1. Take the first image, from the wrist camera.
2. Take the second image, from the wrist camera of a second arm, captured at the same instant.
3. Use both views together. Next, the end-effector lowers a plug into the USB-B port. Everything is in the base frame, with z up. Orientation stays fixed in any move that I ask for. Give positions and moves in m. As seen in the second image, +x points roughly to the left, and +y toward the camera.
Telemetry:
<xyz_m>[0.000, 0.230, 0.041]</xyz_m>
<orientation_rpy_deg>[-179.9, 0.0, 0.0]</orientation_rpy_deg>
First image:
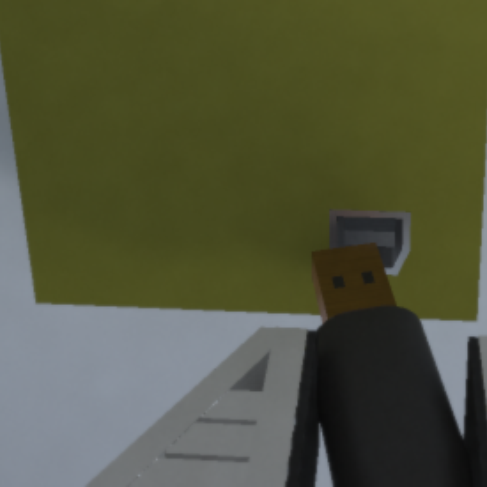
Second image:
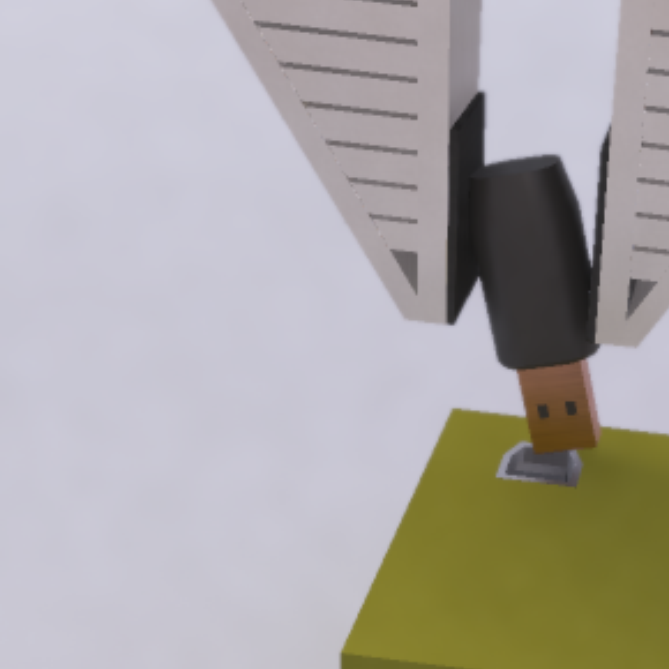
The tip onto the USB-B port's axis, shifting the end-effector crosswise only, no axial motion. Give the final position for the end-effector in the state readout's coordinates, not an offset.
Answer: [0.003, 0.232, 0.041]

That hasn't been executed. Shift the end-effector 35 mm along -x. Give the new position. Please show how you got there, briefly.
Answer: Now at [0.000, 0.230, 0.041]
Move by [-0.035, 0.000, 0.000]
x: 0.000 - 0.035 = -0.035
y: 0.230 + 0.000 = 0.230
z: 0.041 + 0.000 = 0.041
=> [-0.035, 0.230, 0.041]
